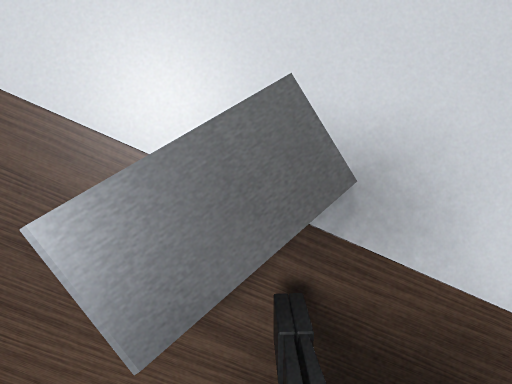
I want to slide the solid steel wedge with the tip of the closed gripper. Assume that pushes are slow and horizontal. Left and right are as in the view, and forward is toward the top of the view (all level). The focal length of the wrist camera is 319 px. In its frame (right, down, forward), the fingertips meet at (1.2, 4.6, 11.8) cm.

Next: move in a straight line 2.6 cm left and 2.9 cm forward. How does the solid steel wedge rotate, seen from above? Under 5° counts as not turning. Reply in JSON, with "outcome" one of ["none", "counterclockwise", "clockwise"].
{"outcome": "none"}
